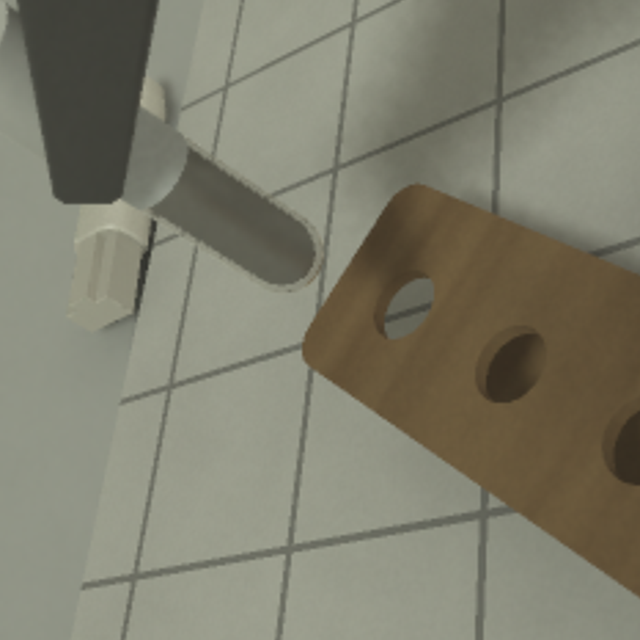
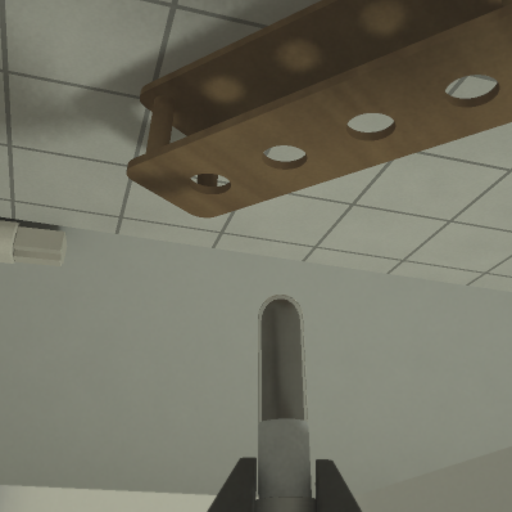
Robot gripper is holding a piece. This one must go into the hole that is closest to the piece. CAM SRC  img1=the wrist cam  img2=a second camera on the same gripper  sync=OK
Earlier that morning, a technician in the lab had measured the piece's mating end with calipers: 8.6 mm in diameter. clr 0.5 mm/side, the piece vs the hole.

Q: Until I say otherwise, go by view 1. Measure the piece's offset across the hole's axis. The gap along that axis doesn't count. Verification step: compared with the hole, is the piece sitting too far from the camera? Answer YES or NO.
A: YES

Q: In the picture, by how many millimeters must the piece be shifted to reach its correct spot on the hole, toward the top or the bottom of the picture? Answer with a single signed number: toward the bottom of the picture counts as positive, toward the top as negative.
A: -4 mm

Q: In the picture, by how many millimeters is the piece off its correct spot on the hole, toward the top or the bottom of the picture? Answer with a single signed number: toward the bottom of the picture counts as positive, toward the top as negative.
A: +4 mm

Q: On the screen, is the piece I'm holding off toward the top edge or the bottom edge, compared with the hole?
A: bottom

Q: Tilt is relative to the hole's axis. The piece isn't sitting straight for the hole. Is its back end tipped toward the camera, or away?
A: Toward
